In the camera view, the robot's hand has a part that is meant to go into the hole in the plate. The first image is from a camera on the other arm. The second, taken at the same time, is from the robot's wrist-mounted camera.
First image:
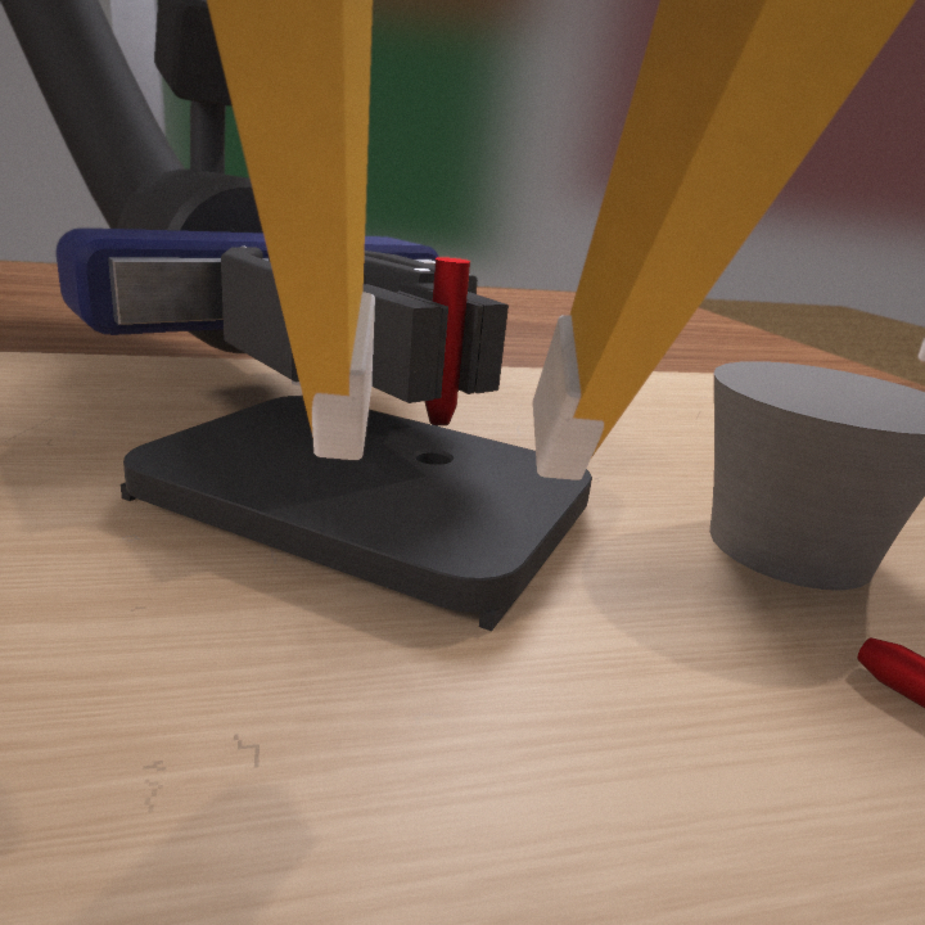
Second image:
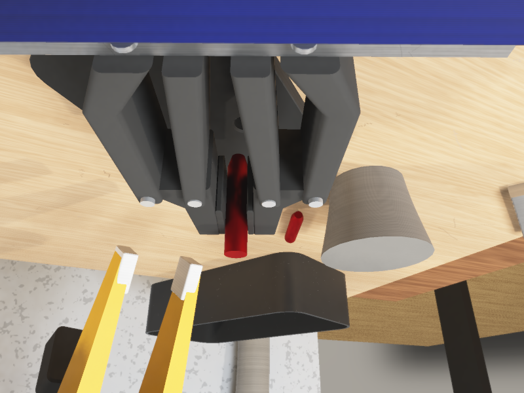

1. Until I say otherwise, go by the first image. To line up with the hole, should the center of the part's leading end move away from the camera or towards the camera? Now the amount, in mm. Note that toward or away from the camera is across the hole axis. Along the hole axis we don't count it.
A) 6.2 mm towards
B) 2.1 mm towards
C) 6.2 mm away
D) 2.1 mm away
C
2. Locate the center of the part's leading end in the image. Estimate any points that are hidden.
(439, 422)
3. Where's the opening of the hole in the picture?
(433, 456)
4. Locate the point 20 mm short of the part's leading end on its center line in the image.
(445, 350)
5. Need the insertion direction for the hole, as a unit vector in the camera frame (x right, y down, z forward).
[-0.09, 0.92, 0.38]
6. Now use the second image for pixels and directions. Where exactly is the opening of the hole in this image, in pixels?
(245, 125)
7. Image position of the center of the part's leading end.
(238, 157)
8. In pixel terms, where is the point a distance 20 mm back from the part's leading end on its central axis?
(237, 199)
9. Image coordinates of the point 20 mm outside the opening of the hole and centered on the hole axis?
(245, 165)
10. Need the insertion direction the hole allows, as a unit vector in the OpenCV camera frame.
[0.00, -0.89, 0.45]
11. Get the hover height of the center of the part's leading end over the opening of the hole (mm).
12.6
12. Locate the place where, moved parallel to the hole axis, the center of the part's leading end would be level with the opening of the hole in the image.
(239, 132)
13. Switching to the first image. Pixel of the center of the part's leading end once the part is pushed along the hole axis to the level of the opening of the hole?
(435, 465)
